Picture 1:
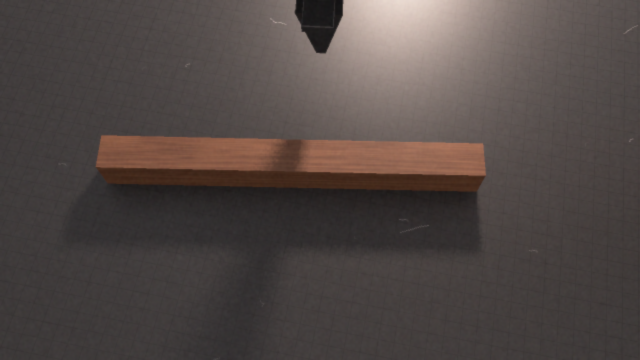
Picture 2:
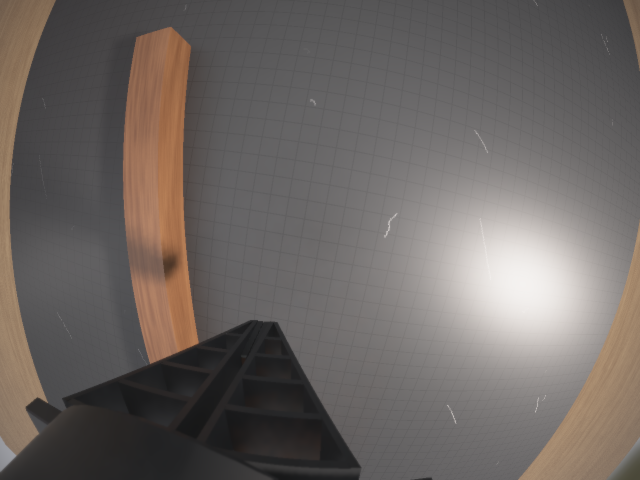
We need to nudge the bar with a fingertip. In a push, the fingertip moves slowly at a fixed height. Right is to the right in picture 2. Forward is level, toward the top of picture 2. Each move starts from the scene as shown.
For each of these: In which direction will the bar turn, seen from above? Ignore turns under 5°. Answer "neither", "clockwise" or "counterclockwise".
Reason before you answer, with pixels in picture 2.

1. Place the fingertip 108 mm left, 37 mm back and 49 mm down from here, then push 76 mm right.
Center of mass: (158, 257)
Path: (140, 328) to (235, 340)
Looking along the push, its line passes 57 mm right of the center of mass.
Pushing on the right turns it counterclockwise.
Answer: counterclockwise

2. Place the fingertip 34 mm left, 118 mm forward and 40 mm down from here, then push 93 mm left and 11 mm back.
Center of mass: (158, 257)
Path: (218, 84) to (97, 126)
Looking along the push, its line passes 93 mm right of the center of mass.
Pushing on the right turns it counterclockwise.
Answer: counterclockwise

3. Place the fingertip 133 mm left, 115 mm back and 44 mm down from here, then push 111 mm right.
Center of mass: (158, 257)
Path: (138, 405) to (260, 429)
Looking along the push, its line passes 135 mm right of the center of mass.
Pushing on the right turns it counterclockwise.
Answer: counterclockwise

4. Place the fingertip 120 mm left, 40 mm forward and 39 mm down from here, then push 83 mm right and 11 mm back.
Center of mass: (158, 257)
Path: (102, 225) to (212, 243)
Looking along the push, its line passes 14 mm left of the center of mass.
Pushing on the left turns it clockwise.
Answer: clockwise

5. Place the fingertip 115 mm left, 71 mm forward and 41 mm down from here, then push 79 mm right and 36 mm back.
Center of mass: (158, 257)
Path: (107, 177) to (214, 231)
Looking along the push, its line passes 30 mm left of the center of mass.
Pushing on the left turns it clockwise.
Answer: clockwise
